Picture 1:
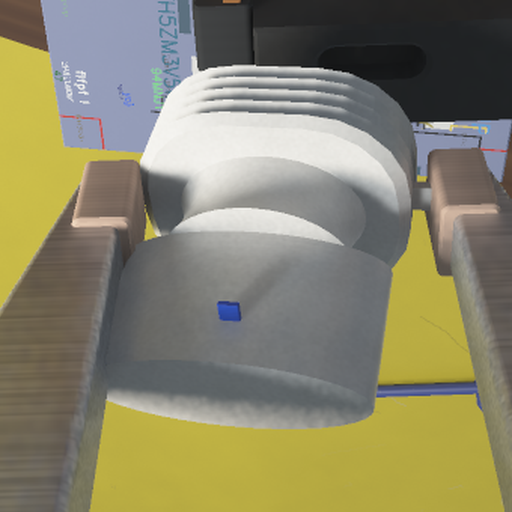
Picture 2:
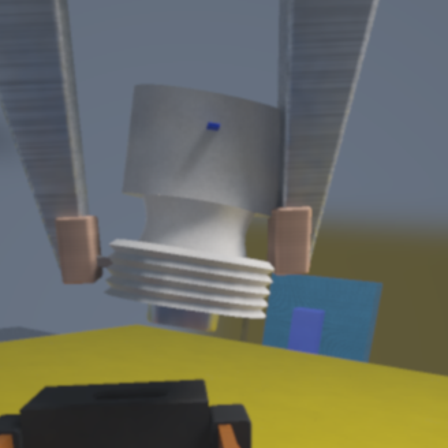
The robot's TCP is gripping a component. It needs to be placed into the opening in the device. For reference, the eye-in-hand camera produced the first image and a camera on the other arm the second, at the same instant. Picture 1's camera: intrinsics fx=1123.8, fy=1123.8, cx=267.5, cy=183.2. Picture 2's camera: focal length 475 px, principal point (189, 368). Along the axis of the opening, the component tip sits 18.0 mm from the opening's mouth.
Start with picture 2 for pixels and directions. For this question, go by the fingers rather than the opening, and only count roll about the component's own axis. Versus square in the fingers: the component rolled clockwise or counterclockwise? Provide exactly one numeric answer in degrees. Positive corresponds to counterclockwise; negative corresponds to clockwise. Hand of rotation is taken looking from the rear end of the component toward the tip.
3

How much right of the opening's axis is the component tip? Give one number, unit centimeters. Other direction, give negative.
1.46

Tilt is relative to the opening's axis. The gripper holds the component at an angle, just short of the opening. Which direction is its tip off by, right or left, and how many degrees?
Left, 11 degrees

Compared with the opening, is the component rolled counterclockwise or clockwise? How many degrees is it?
3° counterclockwise
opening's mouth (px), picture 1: (372, 66)
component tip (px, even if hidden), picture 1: (293, 134)
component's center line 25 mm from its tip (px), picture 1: (265, 236)
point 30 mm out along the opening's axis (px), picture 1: (387, 174)
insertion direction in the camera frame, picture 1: [-0.01, -0.65, 0.76]
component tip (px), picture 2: (181, 325)
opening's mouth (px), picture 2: (131, 393)
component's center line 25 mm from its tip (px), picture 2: (195, 229)
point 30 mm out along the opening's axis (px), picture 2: (123, 282)
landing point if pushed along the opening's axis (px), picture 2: (184, 390)
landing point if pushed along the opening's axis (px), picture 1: (290, 71)

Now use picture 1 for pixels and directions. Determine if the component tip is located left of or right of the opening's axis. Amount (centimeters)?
1.46 cm left

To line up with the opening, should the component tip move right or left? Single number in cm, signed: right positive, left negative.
1.46
